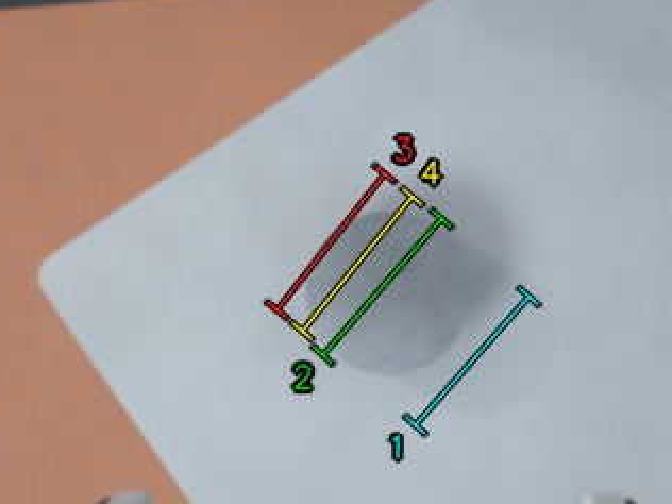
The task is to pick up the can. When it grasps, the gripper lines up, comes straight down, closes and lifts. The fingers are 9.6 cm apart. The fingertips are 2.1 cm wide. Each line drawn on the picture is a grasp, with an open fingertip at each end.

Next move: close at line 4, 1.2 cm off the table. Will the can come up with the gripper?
Yes
